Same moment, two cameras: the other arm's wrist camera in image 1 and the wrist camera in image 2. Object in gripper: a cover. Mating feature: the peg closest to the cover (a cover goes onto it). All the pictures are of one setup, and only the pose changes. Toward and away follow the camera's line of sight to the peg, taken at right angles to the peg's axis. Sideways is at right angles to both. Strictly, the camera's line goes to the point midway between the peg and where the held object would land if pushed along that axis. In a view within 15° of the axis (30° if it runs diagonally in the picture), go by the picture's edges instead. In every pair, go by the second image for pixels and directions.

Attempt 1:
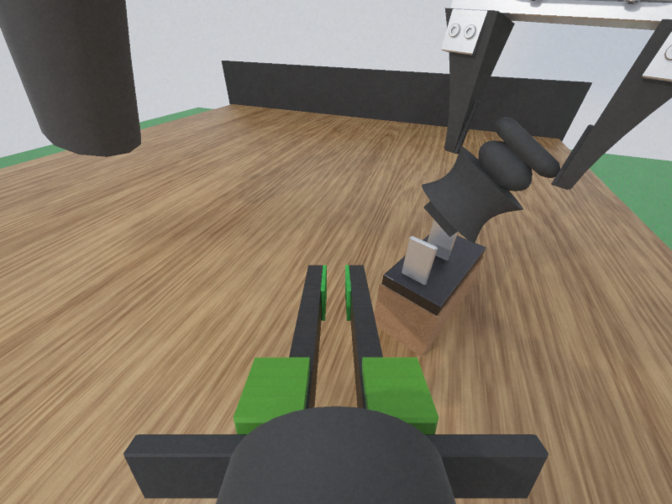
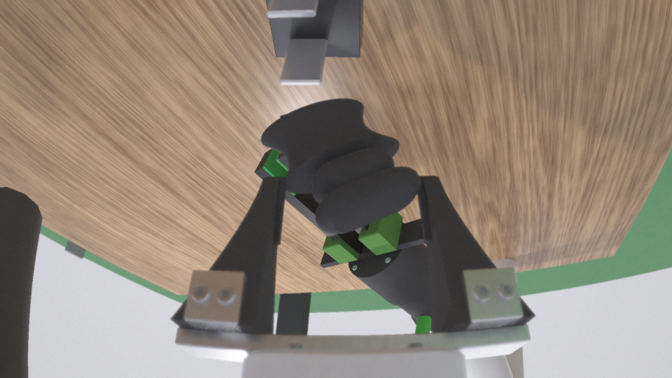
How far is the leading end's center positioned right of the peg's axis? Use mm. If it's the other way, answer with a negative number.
6.4
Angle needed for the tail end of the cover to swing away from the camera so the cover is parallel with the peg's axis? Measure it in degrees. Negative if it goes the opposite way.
20.0
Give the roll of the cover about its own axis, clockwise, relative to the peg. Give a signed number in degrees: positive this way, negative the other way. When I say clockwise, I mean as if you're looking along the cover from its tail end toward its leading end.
0.7
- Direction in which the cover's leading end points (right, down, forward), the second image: [-0.42, -0.63, 0.65]

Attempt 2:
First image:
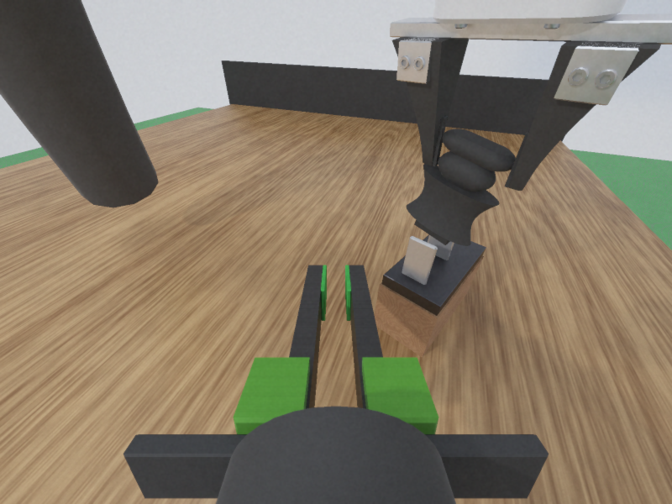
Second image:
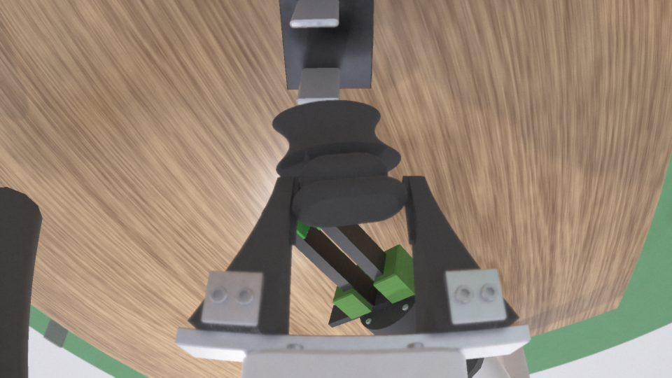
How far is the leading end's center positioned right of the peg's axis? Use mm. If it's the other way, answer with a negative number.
3.9
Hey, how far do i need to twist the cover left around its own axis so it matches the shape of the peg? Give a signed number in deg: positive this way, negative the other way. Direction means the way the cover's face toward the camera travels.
3.2
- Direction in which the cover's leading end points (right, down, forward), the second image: [-0.17, -0.68, 0.71]

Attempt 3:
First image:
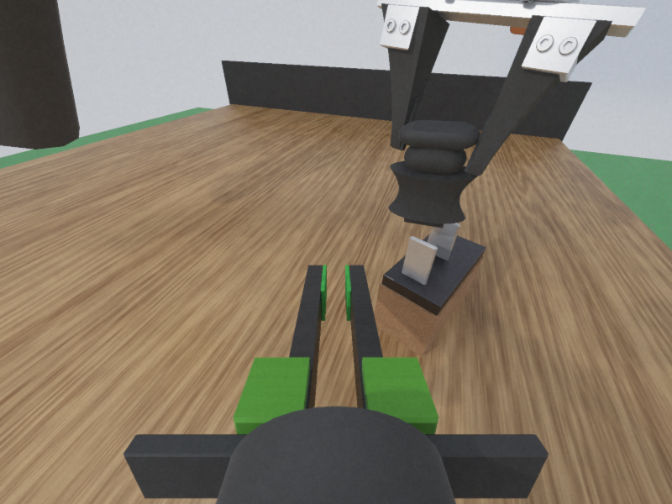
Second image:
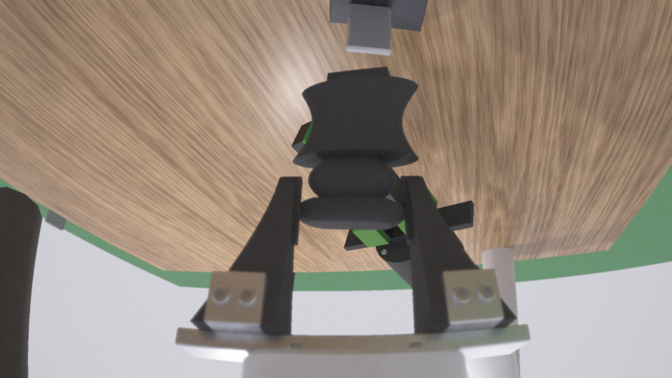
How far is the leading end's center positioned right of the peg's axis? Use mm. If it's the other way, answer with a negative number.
-3.9
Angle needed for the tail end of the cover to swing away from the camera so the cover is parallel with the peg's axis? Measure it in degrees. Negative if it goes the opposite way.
-11.2
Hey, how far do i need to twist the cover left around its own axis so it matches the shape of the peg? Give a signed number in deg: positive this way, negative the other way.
-19.6
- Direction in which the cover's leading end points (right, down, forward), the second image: [0.08, -0.95, 0.30]

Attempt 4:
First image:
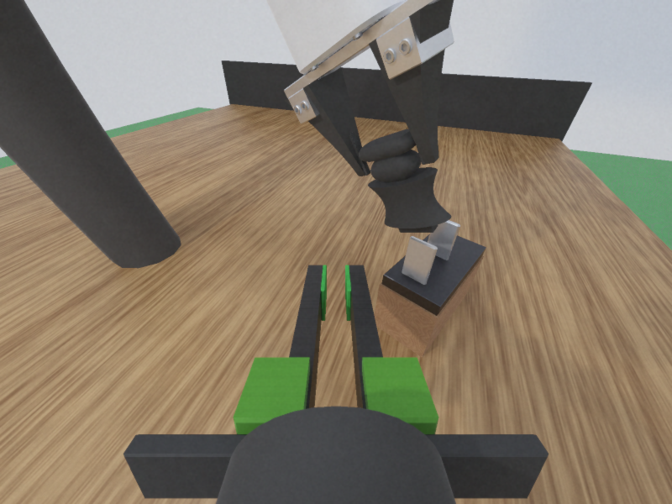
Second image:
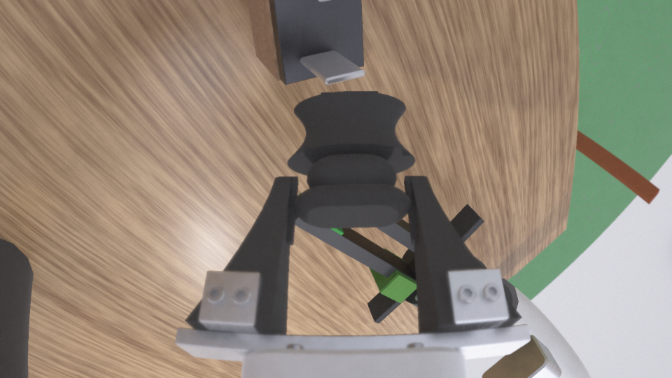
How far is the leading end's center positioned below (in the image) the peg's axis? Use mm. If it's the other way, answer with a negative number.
6.8
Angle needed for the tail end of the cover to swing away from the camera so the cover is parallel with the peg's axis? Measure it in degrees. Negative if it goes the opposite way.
8.1
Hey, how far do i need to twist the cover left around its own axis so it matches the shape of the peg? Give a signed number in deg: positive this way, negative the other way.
-1.6
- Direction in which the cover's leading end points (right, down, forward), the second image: [0.01, -0.79, 0.61]

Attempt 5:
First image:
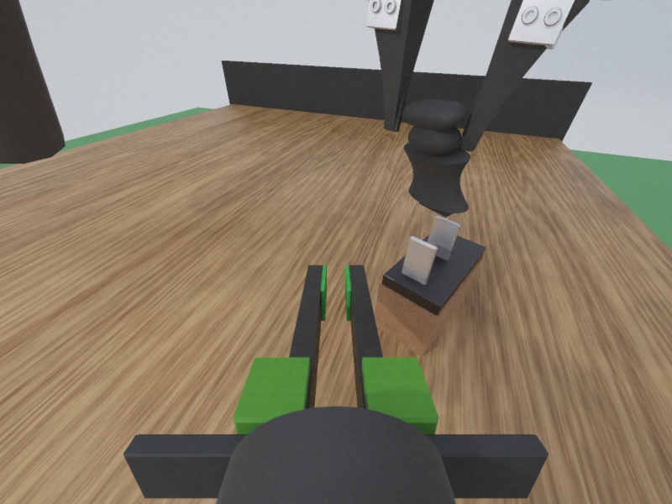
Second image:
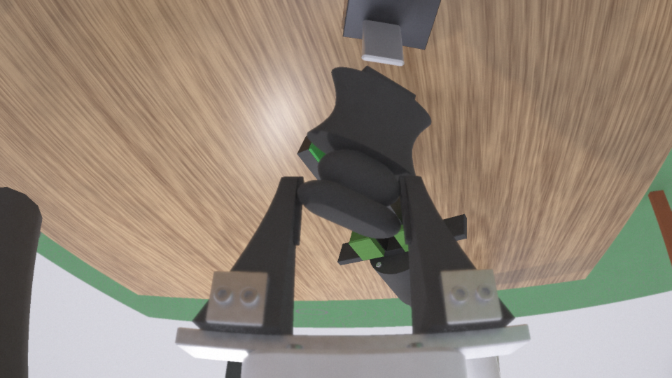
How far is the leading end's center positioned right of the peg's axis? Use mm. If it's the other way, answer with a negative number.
1.7
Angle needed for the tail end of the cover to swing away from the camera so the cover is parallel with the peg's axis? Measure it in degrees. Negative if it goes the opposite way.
-9.7
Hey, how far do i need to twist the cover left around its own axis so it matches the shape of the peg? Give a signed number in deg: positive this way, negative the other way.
21.9
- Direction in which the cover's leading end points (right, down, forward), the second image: [0.28, -0.88, 0.38]
